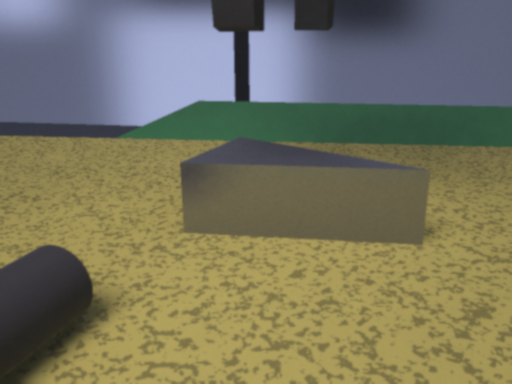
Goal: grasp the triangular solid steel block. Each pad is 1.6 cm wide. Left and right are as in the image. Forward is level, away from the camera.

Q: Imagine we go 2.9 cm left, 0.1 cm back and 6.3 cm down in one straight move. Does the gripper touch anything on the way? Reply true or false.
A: true
